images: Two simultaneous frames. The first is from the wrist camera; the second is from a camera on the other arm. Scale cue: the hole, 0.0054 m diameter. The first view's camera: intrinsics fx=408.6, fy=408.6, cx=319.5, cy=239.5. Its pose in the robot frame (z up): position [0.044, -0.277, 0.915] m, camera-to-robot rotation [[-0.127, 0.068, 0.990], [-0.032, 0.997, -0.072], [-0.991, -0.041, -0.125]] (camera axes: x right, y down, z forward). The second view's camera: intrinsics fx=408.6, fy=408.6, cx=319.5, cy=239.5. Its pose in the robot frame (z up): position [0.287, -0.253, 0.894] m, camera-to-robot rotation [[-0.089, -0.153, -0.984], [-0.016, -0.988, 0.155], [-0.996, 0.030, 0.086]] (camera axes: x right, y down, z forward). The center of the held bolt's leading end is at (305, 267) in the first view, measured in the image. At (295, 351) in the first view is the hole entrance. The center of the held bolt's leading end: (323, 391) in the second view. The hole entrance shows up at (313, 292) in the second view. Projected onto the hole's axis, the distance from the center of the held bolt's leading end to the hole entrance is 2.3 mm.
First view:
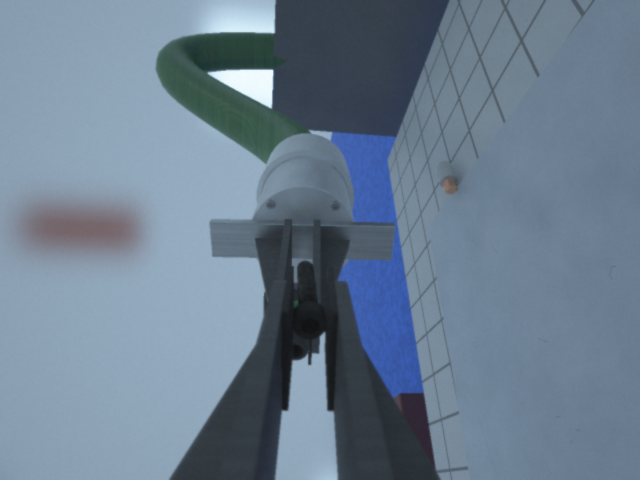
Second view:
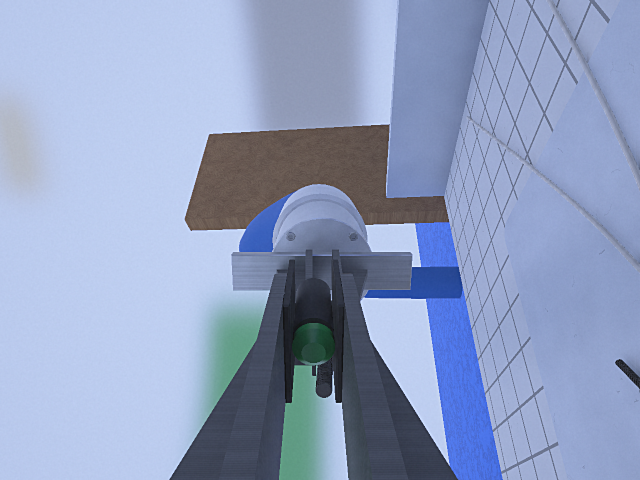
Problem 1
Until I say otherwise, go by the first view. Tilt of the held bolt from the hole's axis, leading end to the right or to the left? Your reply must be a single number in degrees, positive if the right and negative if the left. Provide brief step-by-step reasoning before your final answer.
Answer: Leading end at (305, 267)
30 mm back along its center line: (309, 322)
If it were straight, that would be at (302, 330)
The difference has a component of 7.1 px to the right
At about 4.4 px/mm, that's 7.1 / 4.4 = 1.6 mm
Its back end leans asin(1.6 / 30) = 3° that way, so its leading end points to the left
Final answer: -3
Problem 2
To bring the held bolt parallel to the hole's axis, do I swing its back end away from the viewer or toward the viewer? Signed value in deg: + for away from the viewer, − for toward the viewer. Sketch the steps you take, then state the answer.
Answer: Leading end at (305, 267)
30 mm back along its center line: (309, 322)
If it were straight, that would be at (302, 330)
The difference has a component of 7.7 px toward the viewer
At about 3.62 px/mm, that's 7.7 / 3.62 = 2.1 mm
Its back end leans asin(2.1 / 30) = 4° that way, so its leading end points away from the viewer
Final answer: 4
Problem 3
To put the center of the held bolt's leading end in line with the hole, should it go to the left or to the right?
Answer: Left
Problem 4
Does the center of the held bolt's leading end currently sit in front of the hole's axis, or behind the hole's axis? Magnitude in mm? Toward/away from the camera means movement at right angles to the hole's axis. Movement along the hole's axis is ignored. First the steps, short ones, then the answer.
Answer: Leading end at (305, 267), hole at (295, 351)
Gap along the axis ≈ 2.3 mm
Pushed straight in, it lands at (305, 264)
Its miss has a component of 87.1 px toward the viewer
Scale that way ≈ 2.65 px/mm
Offset = 87.1 / 2.65 = 32.9 mm
Final answer: 32.9 mm in front
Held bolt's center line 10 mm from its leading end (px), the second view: (324, 371)
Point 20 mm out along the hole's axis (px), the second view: (313, 262)
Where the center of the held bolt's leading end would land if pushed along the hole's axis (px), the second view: (324, 396)
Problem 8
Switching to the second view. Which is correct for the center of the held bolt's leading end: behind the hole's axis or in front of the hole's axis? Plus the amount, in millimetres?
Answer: 32.9 mm behind
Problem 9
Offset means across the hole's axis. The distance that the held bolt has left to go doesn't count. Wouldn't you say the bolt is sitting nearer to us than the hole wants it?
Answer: No
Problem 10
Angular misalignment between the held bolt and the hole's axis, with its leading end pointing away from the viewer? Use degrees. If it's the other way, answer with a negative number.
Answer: -4
